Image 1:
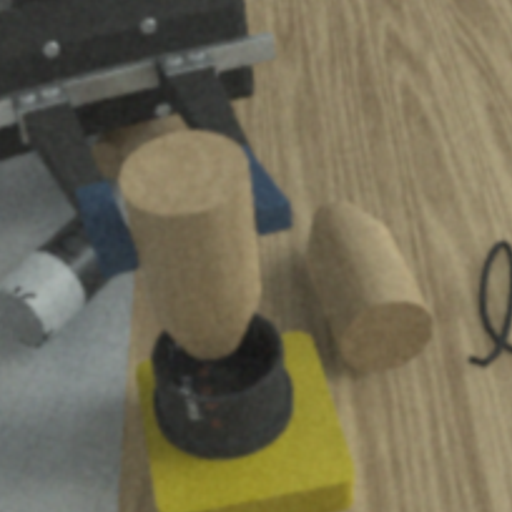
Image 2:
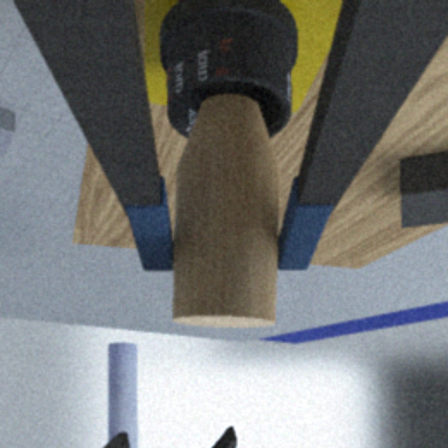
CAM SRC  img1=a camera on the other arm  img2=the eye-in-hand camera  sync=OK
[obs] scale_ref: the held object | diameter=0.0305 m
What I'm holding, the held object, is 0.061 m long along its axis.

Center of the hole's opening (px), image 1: (217, 350)
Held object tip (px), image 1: (211, 335)
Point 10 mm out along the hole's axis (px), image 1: (213, 325)
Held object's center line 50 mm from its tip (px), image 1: (189, 205)
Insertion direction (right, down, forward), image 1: [0.04, 0.58, 0.81]
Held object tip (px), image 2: (230, 109)
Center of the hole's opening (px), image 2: (229, 117)
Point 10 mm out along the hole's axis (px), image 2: (229, 150)
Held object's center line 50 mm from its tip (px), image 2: (224, 284)
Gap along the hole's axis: 0.9 mm
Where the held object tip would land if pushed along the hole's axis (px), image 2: (230, 106)
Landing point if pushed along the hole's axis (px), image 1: (211, 338)
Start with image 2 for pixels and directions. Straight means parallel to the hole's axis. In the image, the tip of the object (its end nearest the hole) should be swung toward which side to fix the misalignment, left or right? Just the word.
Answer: left
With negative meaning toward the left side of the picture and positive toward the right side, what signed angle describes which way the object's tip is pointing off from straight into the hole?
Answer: +2°
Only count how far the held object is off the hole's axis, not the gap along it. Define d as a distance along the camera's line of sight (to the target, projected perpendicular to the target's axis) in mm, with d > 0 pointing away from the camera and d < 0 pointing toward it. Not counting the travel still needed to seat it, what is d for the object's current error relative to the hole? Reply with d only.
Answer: -5.4
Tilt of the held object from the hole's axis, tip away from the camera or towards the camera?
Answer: Towards
